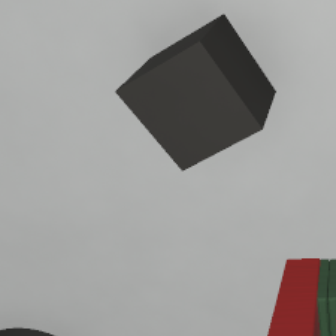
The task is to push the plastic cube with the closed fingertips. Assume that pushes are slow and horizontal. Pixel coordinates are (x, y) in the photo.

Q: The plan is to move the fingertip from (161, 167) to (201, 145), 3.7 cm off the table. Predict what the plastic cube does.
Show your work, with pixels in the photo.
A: In the photo, it goes mostly right.
The center of mass is at (203, 91). Projected to the push's height, it's at (198, 98).
The push's line passes below the center of mass.
Pushing right, below the center of mass, turns it counterclockwise.
Answer: It slides, and turns counterclockwise by about 30° (seen from above).
